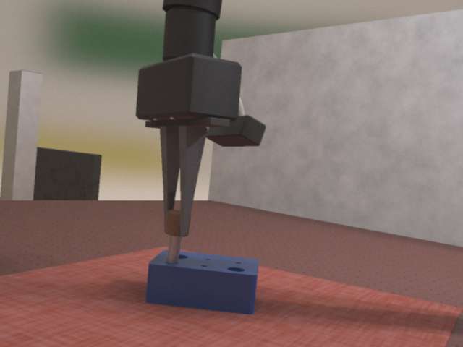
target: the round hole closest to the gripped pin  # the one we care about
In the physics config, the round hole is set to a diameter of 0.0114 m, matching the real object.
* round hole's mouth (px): [172, 262]
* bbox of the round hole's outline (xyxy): [166, 261, 178, 264]
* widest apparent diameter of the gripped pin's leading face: 12 px
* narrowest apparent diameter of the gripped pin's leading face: 3 px
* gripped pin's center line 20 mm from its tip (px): [175, 240]
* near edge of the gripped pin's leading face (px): [172, 263]
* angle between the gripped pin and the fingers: 5°
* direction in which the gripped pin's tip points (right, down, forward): [-0.15, 0.99, 0.07]
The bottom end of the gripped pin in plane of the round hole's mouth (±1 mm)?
yes
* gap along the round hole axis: 0.5 mm
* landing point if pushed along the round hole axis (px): [172, 262]
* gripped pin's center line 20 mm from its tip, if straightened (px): [174, 240]
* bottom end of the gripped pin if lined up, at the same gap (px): [172, 262]
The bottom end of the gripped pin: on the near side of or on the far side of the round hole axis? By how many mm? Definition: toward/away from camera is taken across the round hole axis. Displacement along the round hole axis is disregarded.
Can't tell exactly from this view: somewhere between 8.0 mm to the near side and 10.0 mm to the far side. A closer look or another angle would help.
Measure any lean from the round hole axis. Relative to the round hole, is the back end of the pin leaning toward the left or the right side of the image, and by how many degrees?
Toward the right side, 3 degrees
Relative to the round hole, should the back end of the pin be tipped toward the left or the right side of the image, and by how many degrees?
Toward the left side, 3 degrees
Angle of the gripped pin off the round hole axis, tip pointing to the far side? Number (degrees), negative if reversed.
3
